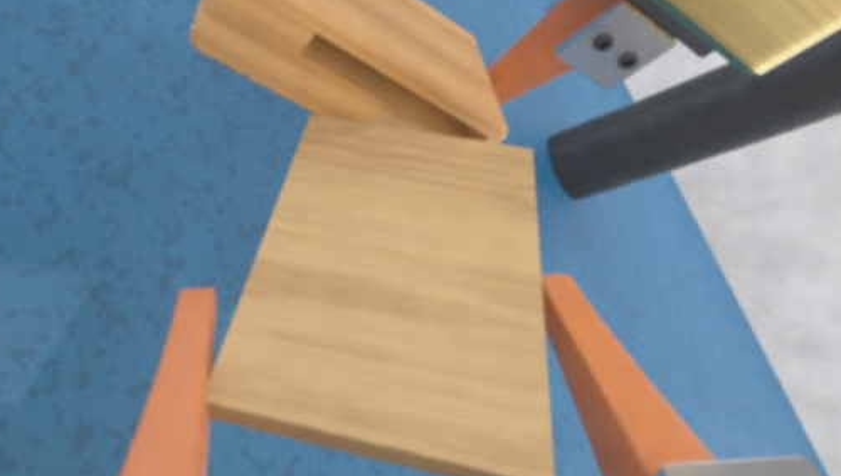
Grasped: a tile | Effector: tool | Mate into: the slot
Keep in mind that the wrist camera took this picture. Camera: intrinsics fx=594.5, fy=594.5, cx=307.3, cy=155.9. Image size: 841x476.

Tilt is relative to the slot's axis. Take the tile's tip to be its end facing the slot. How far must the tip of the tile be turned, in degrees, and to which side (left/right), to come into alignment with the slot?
12 degrees, left
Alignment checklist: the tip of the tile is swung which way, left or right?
right
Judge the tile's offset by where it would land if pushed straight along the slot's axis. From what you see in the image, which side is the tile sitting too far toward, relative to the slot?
The right
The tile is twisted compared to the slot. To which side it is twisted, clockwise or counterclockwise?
Counterclockwise
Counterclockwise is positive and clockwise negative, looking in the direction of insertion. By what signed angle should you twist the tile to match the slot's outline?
-33°
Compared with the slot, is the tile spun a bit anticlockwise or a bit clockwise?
anticlockwise
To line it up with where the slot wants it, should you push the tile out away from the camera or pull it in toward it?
Pull in
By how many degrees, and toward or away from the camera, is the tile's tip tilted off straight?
3 degrees, away from the camera.
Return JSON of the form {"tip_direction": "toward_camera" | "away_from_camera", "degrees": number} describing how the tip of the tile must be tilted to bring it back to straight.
{"tip_direction": "toward_camera", "degrees": 3}
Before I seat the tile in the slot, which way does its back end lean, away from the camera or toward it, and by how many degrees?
Toward the camera, by 3 degrees.
